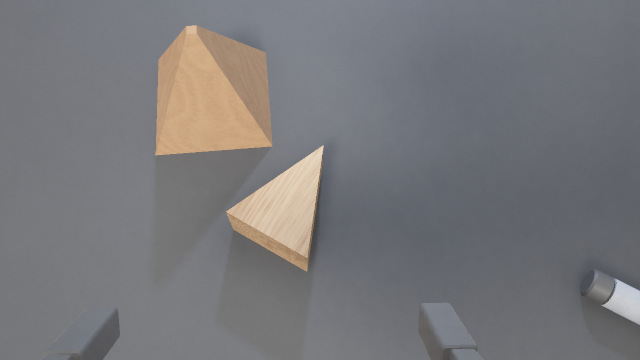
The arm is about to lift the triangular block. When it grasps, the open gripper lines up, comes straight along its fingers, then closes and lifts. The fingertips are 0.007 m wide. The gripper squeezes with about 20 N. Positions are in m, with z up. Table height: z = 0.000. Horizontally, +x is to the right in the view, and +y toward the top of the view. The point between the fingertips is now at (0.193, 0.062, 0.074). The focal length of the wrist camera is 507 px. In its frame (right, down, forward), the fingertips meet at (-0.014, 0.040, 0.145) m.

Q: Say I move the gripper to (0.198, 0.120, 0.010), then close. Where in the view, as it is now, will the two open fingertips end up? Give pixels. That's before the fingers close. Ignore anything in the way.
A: (200, 208) and (391, 207)

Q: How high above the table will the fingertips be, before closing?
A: 0.010 m

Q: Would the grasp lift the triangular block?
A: Yes.
